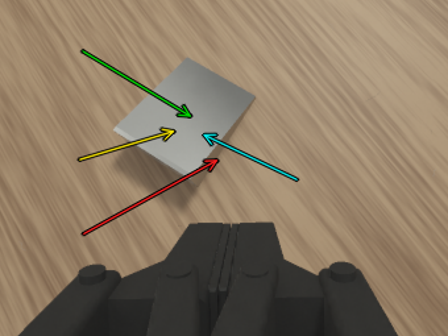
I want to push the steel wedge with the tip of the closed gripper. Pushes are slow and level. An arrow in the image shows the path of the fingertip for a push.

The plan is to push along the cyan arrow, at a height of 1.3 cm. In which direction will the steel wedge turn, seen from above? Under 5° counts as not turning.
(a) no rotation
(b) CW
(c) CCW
a

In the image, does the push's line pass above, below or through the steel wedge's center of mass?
Through it

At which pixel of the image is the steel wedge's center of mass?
[182, 126]

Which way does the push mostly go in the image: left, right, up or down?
left

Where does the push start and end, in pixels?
From [297, 179] to [204, 135]
